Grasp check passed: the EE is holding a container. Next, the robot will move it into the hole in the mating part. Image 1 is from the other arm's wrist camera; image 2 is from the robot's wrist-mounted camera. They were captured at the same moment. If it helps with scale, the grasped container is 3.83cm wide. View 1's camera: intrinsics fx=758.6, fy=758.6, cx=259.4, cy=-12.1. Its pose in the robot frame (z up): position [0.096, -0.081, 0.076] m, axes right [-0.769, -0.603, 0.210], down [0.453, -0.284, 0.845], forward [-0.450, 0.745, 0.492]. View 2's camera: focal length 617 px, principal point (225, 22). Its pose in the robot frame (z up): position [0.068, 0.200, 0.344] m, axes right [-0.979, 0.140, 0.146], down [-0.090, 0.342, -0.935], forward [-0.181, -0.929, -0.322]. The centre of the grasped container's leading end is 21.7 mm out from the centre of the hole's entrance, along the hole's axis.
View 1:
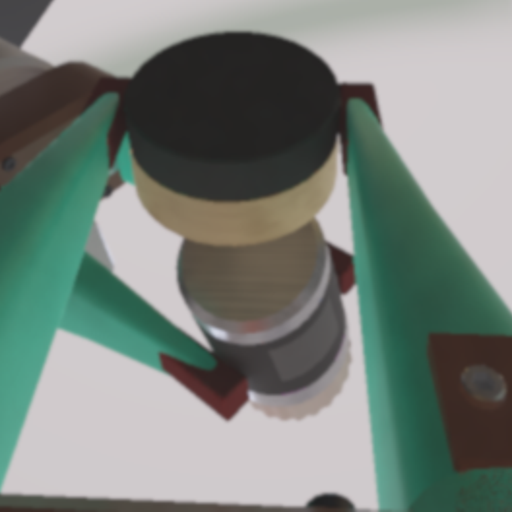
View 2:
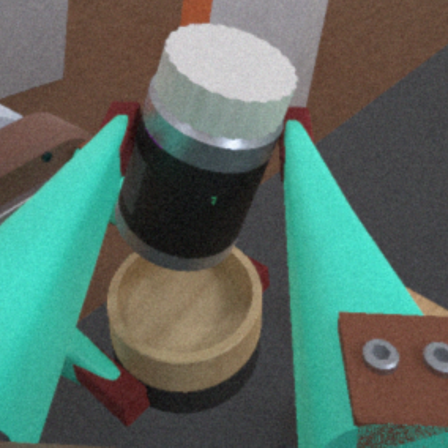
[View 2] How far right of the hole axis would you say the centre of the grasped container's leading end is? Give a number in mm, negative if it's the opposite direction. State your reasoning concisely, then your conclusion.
Leading end at (175, 223), hole at (185, 290)
Gap along the axis ≈ 21.7 mm
Pushed straight in, it lands at (177, 274)
Its miss has a component of 6.8 px left
Scale that way ≈ 3.14 px/mm
Offset = 6.8 / 3.14 = 2.2 mm
Final answer: -2.2
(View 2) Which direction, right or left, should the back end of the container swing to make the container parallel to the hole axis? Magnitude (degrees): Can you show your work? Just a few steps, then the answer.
Leading end at (175, 223)
50 mm back along its center line: (220, 94)
If it were straight, that would be at (168, 86)
The difference has a component of 50.7 px right
At about 3.67 px/mm, that's 50.7 / 3.67 = 13.8 mm
Its back end leans asin(13.8 / 50) = 16° that way, so its leading end points left
Final answer: Left, 16 degrees
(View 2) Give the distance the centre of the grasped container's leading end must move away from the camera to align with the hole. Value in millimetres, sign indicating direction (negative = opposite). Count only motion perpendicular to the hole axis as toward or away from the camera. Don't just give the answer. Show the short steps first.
View 2: leading end at (175, 223), hole at (185, 290)
View 1: leading end at (248, 252), hole at (235, 167)
Let g be the gap along the axis, d the offset away from view 2's camera, and s the offset to the right in view 2
s ≈ -2.2 mm
In view 2 it looks 19.1 mm out along the axis: 0.65 g + 0.76 d + 0.01 s = 19.1
In view 1 it looks 2.2 mm across the axis (right is positive): 0.6 d + 0.8 s = 2.2
Solving: g = 21.7 mm, d = 6.6 mm
Final answer: -6.6
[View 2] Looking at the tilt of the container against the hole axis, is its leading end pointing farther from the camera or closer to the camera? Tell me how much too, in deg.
Farther, 3 degrees
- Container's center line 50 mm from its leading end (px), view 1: (284, 338)
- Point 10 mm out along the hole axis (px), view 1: (237, 198)
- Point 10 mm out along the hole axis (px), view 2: (184, 267)
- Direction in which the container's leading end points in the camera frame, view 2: [-0.28, 0.85, 0.45]
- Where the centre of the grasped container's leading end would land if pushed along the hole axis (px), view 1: (246, 187)
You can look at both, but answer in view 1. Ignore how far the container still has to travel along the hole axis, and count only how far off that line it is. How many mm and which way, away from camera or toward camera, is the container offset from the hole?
6.7 mm toward the camera.
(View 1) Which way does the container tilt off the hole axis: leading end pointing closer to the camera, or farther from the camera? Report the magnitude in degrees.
Closer, 12 degrees
